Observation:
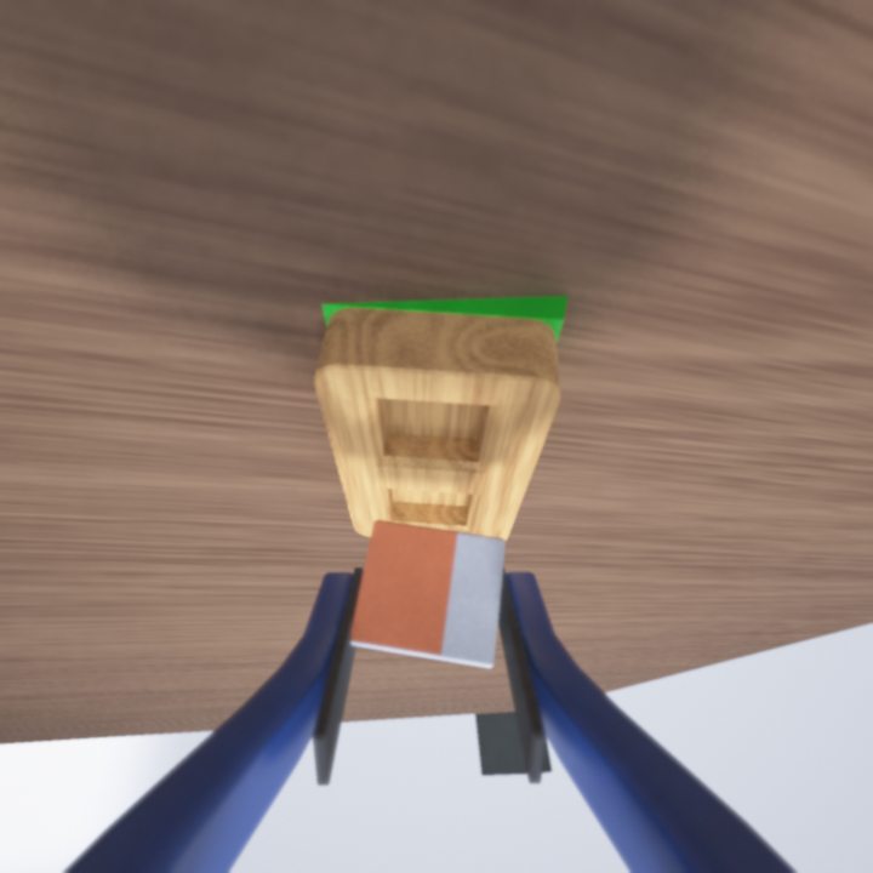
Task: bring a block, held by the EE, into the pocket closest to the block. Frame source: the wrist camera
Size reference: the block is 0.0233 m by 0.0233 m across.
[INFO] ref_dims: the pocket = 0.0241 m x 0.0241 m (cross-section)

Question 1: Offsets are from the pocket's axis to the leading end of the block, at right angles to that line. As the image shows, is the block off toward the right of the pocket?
Yes

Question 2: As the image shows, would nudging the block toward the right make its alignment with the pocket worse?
Yes

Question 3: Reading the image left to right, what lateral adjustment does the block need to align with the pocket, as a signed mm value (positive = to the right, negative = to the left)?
-3.4 mm

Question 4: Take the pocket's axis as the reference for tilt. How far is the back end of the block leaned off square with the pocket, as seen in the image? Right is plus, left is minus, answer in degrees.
-5°

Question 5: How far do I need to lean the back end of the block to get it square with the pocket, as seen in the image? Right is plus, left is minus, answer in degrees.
5°

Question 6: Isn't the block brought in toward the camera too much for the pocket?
Yes

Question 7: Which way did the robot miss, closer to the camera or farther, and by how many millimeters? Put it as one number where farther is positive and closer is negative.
-1.9 mm

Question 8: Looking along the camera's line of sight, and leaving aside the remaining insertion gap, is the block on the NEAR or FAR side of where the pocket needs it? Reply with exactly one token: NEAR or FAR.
NEAR

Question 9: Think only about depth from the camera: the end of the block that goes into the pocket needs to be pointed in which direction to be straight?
Away from the camera
